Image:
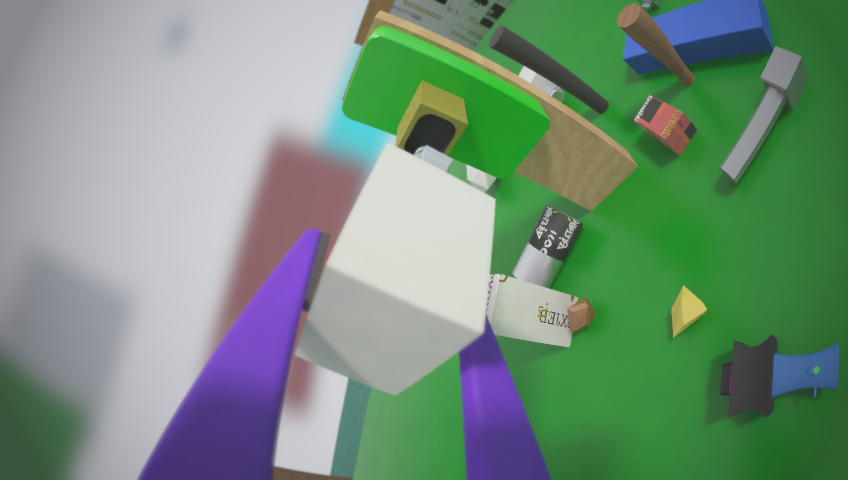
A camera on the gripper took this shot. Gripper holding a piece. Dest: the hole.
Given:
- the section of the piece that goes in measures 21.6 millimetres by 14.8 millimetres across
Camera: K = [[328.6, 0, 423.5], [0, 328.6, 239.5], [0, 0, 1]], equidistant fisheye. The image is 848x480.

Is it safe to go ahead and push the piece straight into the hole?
No. Swing the piece's back end 8° right and 9° away from the camera, pivoting on its leading end. Move the piece 1 mm right and 3 mm toward the camera. Then slide it straight in.

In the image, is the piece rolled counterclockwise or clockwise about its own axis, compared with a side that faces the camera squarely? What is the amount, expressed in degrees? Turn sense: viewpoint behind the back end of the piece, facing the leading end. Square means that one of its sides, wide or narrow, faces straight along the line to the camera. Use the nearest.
11° clockwise

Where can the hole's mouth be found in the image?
(429, 139)

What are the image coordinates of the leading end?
(426, 170)

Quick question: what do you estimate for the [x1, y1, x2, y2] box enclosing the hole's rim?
[404, 114, 455, 162]

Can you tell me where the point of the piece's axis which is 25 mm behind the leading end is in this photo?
(414, 206)

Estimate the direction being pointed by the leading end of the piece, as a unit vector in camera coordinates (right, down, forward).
[0.16, -0.65, 0.74]

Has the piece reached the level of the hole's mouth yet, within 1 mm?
No

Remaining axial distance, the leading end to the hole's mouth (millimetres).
19 mm

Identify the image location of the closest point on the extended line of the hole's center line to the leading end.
(429, 165)

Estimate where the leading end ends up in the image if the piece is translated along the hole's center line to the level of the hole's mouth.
(426, 145)
